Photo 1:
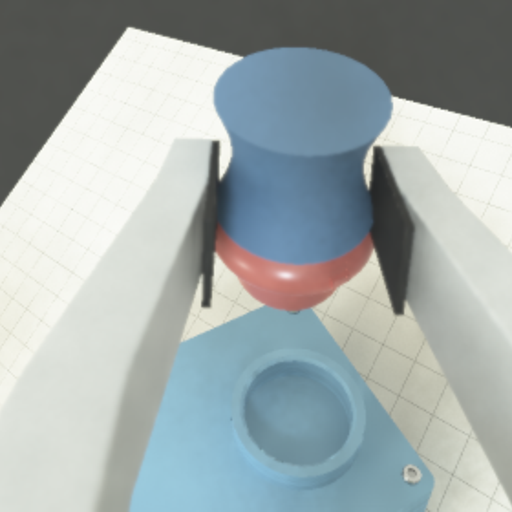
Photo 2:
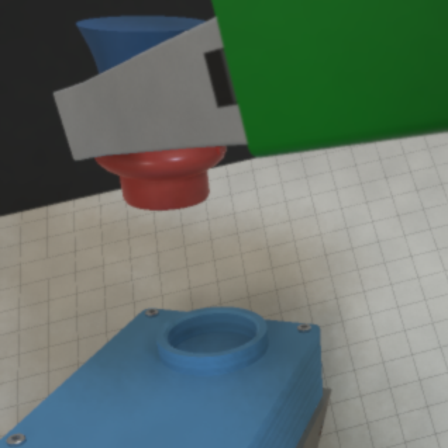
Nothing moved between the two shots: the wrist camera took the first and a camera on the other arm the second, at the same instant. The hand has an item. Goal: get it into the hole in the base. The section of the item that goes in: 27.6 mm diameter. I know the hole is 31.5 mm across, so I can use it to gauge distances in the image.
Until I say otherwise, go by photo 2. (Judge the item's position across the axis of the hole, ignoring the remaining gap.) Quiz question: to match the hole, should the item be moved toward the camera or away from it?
Toward it
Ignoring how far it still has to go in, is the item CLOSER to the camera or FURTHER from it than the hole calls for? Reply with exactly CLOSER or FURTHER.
FURTHER
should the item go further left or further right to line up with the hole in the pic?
further right
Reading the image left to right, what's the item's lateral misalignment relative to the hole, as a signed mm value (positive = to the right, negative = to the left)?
-9.5 mm
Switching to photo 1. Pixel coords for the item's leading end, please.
[288, 267]
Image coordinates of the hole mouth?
[298, 407]
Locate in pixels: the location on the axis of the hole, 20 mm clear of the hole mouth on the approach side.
[302, 367]
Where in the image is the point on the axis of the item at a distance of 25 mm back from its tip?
[293, 198]
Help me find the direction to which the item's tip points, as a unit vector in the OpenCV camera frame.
[-0.01, 0.81, 0.58]
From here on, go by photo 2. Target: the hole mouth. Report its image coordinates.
[212, 330]
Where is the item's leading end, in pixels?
[167, 197]
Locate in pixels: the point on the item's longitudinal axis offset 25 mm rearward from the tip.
[157, 123]
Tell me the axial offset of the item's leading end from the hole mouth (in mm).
49.9
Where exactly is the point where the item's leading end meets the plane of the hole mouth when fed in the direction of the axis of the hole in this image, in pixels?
[184, 327]
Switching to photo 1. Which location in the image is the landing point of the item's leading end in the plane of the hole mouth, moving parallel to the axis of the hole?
[279, 377]
